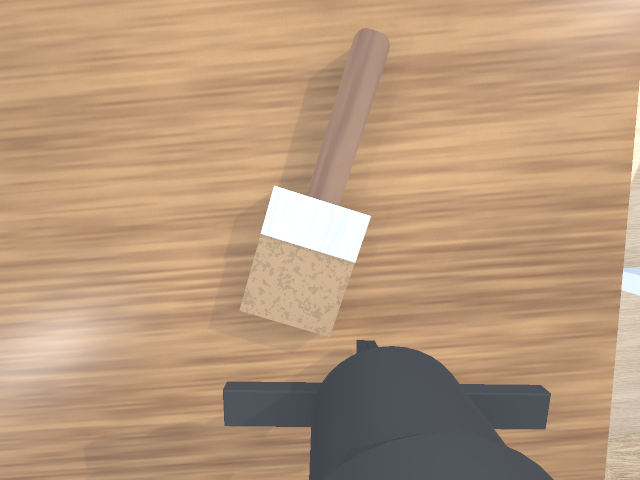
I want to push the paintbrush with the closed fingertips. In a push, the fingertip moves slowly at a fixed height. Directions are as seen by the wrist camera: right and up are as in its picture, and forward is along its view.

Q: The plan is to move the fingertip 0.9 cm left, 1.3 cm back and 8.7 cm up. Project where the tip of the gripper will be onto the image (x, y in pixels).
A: (352, 192)

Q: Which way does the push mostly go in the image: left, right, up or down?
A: up

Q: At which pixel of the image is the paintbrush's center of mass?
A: (318, 216)

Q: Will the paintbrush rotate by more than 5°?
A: Yes.

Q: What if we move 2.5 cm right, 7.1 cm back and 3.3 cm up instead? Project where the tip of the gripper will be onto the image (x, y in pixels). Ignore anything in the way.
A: (482, 328)

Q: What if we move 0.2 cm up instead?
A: (365, 341)

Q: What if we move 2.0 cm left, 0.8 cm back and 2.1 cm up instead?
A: (331, 312)

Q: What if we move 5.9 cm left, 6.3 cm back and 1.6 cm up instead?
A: (228, 370)
